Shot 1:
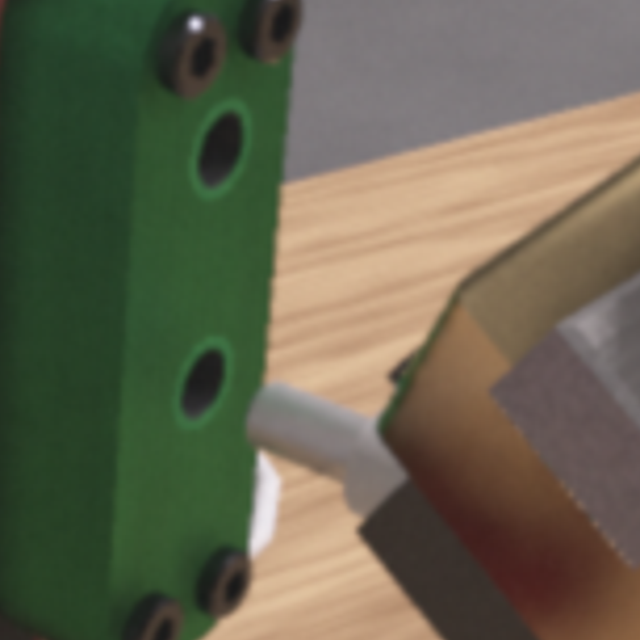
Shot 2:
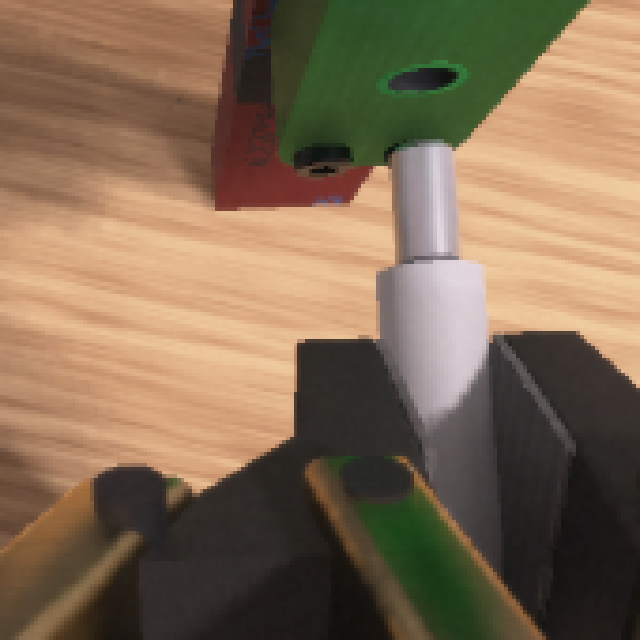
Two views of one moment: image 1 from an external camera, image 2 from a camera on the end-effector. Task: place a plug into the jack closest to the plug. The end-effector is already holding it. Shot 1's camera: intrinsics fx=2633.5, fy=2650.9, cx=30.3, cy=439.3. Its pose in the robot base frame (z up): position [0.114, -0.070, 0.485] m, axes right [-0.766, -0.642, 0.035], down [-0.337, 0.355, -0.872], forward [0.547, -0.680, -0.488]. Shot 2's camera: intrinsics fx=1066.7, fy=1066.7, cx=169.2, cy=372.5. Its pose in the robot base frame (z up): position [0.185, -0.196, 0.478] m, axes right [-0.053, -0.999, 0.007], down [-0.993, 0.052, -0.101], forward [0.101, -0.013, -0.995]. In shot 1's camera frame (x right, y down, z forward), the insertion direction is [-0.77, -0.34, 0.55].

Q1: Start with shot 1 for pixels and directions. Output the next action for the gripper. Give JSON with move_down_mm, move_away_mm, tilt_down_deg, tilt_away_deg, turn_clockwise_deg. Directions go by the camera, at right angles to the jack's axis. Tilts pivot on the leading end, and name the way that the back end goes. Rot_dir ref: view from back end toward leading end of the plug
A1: {"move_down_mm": -0.3, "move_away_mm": 0.4, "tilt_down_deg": 0, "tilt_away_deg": 1, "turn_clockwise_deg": 0}

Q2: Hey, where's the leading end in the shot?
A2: (259, 411)

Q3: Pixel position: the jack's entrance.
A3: (203, 383)

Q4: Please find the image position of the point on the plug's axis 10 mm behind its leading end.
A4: (366, 455)

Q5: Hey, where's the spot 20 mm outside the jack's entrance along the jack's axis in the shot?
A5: (419, 471)

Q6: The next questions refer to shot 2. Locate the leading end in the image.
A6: (421, 145)

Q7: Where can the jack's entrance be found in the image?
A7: (422, 80)

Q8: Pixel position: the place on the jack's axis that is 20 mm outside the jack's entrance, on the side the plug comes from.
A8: (440, 308)

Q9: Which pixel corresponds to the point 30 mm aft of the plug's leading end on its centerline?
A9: (443, 495)

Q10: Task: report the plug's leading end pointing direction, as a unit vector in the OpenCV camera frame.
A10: [-0.04, -0.99, 0.11]

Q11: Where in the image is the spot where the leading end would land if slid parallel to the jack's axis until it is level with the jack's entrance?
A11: (415, 80)

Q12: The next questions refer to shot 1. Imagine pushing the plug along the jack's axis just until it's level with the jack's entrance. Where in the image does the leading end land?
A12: (199, 386)
